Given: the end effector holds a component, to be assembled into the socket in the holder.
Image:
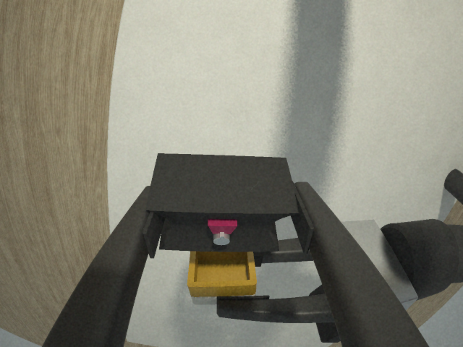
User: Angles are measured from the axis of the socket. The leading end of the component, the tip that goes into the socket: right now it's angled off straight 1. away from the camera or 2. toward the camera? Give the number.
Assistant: 1
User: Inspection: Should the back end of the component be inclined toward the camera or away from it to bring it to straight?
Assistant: The back end should be inclined 16° away from the camera.
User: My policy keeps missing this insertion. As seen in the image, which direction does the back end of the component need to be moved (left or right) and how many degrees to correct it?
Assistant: Left, 5 degrees
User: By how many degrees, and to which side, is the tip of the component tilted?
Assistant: 5° to the left
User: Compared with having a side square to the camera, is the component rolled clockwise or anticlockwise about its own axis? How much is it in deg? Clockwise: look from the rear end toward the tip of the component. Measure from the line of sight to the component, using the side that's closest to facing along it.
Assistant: 5 deg anticlockwise
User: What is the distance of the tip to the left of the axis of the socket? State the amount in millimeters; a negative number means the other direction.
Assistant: 0.0
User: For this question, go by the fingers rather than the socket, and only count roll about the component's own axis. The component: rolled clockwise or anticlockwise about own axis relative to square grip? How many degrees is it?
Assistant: 0 deg
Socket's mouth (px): x=221, y=264
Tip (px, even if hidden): x=218, y=234
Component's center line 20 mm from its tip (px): x=220, y=214
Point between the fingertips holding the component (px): x=227, y=195
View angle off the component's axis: 29 deg
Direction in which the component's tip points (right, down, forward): [-0.09, 0.68, 0.73]
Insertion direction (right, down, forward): [0.03, 0.85, 0.53]
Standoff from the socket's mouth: 27.4 mm
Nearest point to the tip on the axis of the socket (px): x=218, y=234
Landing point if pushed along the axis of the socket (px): x=221, y=264
